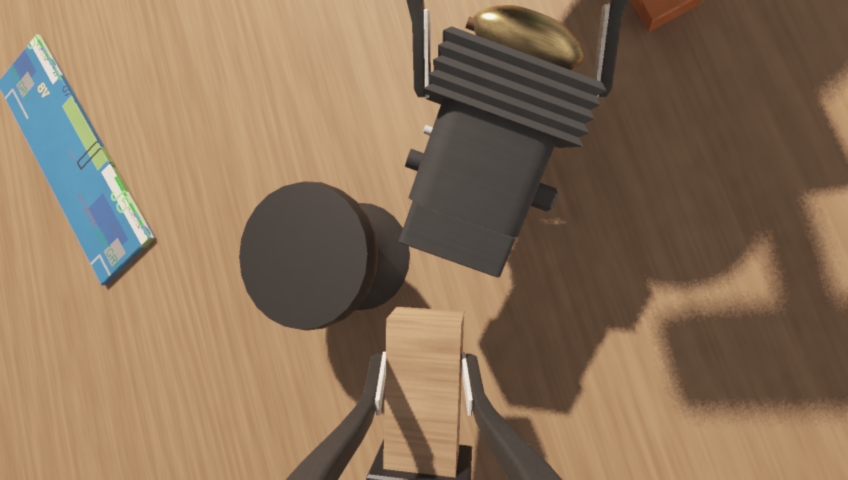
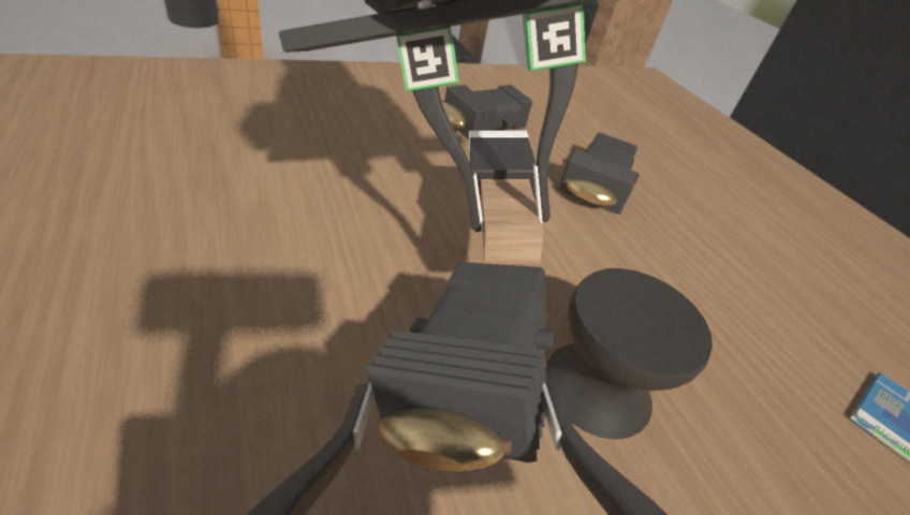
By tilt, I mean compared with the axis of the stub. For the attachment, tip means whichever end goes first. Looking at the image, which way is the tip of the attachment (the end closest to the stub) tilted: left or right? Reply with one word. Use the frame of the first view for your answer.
left

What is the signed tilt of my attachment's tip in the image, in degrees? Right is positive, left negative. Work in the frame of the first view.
-18°

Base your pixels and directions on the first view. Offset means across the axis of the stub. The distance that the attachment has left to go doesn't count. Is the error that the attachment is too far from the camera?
Yes

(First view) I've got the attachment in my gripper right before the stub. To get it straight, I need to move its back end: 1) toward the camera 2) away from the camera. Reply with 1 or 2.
2

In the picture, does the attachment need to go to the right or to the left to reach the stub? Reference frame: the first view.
It needs to go to the left.
